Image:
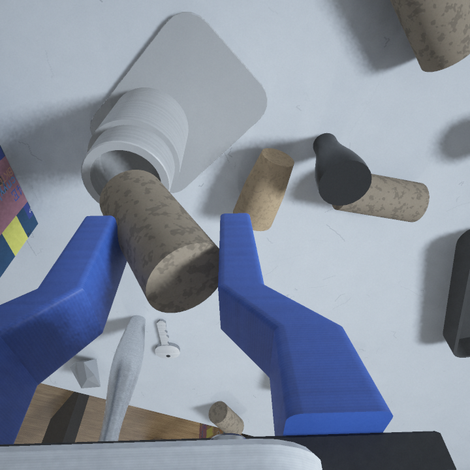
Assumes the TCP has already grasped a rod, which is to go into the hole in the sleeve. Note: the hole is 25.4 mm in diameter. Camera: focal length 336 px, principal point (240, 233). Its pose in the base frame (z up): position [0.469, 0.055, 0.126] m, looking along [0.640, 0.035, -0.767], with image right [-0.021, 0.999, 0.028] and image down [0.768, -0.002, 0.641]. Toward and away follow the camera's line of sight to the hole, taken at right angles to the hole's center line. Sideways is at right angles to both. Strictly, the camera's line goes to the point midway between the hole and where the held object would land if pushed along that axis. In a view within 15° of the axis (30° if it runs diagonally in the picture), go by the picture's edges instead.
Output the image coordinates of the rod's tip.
(133, 199)

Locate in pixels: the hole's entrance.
(126, 182)

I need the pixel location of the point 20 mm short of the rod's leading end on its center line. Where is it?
(154, 230)

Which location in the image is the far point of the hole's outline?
(116, 206)

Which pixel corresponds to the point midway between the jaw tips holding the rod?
(171, 239)

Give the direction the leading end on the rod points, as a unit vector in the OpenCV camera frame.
[-0.53, -0.52, 0.67]

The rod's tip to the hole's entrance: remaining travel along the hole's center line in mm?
11 mm

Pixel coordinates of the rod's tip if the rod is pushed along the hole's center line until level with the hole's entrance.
(140, 183)

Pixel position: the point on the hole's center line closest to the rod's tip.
(118, 198)

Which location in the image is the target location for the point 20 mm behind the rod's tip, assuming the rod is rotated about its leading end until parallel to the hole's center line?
(118, 238)

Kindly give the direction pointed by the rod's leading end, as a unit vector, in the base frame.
[0.04, -0.50, -0.86]

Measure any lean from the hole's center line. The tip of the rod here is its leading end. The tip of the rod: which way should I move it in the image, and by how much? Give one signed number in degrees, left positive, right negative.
-25°

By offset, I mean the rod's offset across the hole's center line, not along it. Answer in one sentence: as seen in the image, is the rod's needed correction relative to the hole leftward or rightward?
Its needed correction is leftward.

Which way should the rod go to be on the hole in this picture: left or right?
left

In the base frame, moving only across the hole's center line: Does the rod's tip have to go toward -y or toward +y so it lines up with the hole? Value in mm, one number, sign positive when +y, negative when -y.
-5

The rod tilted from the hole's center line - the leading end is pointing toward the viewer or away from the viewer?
Away

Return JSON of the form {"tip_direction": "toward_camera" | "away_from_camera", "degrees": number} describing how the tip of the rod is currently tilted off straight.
{"tip_direction": "away_from_camera", "degrees": 18}

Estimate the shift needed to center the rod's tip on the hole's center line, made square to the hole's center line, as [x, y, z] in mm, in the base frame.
[-0.4, -4.9, 0.0]
